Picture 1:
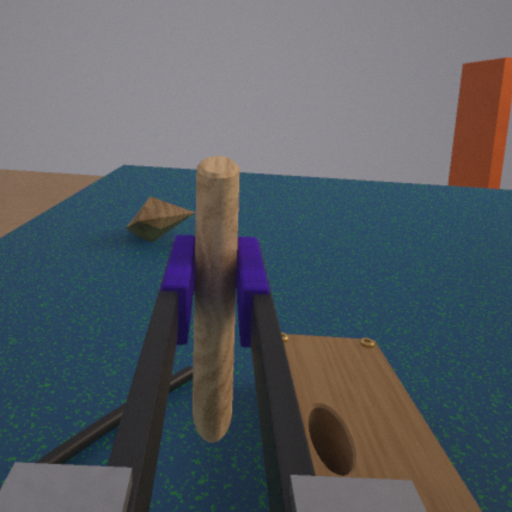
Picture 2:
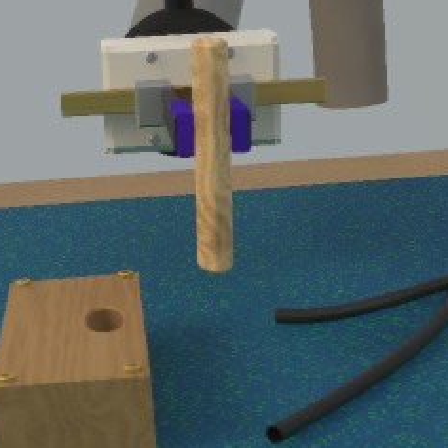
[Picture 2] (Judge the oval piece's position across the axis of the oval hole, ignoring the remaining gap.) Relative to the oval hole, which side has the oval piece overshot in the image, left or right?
Right

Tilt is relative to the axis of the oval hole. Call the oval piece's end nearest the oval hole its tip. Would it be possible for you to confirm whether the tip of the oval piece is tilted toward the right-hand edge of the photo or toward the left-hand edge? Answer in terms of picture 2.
It is tilted toward the left-hand edge.

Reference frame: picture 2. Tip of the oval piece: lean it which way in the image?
Right

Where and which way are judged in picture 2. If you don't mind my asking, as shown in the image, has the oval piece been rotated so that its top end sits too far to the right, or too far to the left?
Its top end sits 2° too far to the right.

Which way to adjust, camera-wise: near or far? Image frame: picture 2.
Near.

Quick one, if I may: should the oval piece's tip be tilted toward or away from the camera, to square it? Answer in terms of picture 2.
Away

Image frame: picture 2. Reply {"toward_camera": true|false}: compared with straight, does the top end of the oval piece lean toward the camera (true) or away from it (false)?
{"toward_camera": false}

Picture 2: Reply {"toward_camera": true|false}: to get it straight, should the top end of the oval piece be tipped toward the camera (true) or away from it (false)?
{"toward_camera": true}
